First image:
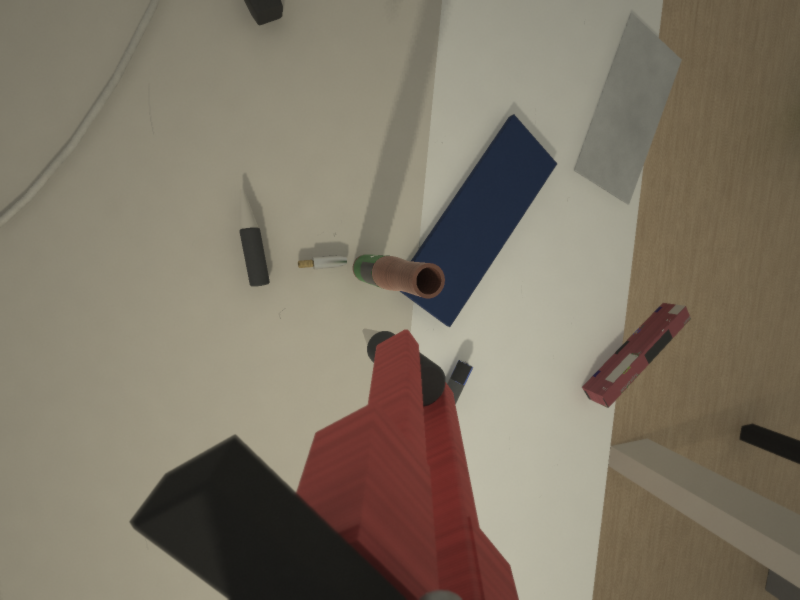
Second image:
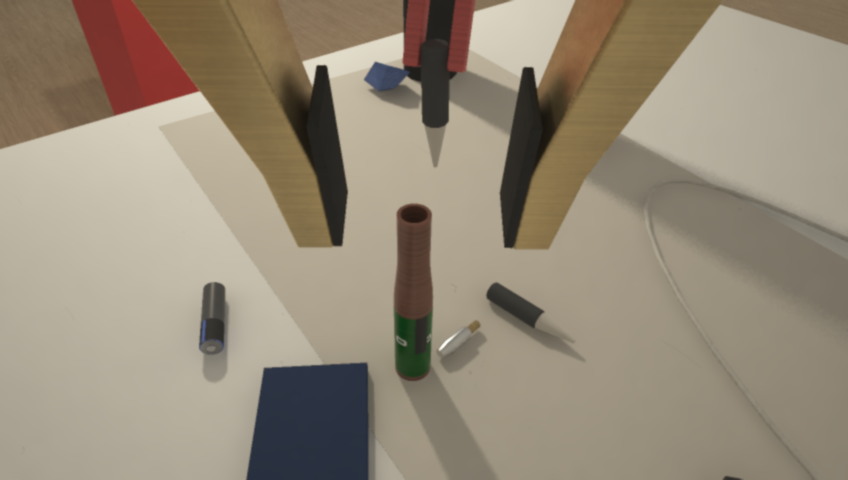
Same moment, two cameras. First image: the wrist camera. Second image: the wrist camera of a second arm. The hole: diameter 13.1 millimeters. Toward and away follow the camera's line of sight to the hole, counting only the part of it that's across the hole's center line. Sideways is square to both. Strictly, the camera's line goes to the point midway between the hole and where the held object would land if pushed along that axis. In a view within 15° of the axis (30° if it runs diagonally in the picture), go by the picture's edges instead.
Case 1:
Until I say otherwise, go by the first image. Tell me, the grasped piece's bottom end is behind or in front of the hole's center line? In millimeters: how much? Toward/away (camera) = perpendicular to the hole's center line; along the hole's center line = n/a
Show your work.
The first image: tip at (364, 330), hole at (428, 280)
The second image: tip at (435, 166), hole at (414, 214)
Let g be the gap along the axis, d the offset away from the first image's camera, and s the offset downward in the first image
s ≈ 33.2 mm
In the first image it looks -23.6 mm out along the axis: 0.42 g + 0.88 d - 0.21 s = -23.6
In the second image it looks 25.1 mm out along the axis: 0.78 g - 0.16 d + 0.61 s = 25.1
Solving: g = 2.1 mm, d = -19.9 mm
Answer: In front, 19.9 mm
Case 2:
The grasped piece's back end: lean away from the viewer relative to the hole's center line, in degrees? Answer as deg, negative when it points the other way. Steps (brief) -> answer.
Tip at (364, 330)
50 mm back along its center line: (406, 368)
If it were straight, that would be at (403, 364)
The difference has a component of 4.1 px away from the viewer
At about 2.8 px/mm, that's 4.1 / 2.8 = 1.5 mm
Its back end leans asin(1.5 / 50) = 2° that way, so its tip points toward the viewer
Answer: 2
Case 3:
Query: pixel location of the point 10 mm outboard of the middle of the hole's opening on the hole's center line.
(438, 282)
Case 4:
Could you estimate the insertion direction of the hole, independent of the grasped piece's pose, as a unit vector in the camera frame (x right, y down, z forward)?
[-0.34, -0.13, 0.93]
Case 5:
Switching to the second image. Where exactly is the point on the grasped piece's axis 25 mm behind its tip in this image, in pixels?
(435, 123)
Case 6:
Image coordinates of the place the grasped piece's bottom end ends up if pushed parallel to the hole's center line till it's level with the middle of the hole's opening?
(435, 169)
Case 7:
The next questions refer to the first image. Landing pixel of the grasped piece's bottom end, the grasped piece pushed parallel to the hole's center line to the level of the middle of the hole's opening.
(363, 329)
